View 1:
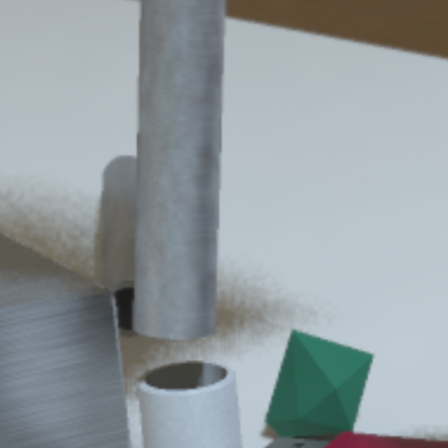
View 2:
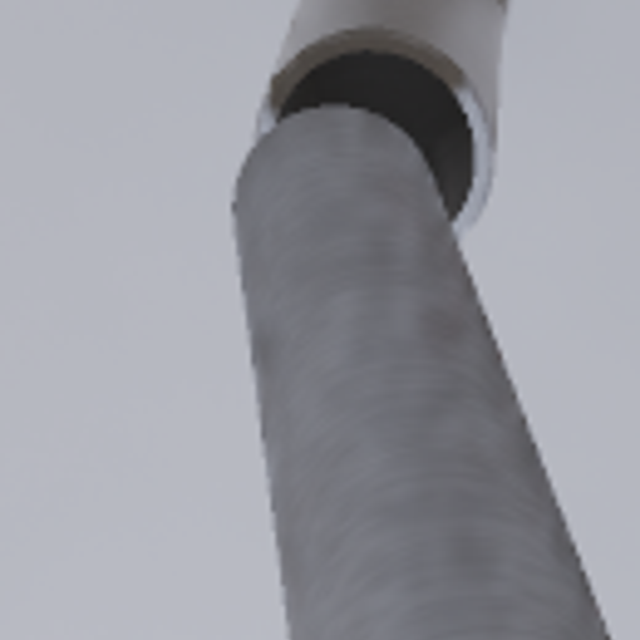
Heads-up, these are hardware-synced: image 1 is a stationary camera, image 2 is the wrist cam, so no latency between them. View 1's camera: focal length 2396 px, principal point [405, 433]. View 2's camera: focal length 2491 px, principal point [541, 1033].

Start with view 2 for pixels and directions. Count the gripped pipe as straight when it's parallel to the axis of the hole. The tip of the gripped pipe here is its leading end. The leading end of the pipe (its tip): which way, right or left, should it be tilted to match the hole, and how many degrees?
Right, 8°
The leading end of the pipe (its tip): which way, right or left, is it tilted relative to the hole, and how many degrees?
Left, 8°
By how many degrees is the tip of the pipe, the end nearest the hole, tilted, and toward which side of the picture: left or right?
8° to the left
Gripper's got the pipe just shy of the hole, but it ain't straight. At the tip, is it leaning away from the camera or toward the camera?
Away
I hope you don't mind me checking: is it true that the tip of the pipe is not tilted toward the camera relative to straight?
Yes
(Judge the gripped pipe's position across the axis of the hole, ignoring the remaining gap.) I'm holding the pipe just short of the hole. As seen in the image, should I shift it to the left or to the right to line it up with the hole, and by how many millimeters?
To the right, 1.5 mm
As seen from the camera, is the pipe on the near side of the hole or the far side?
far
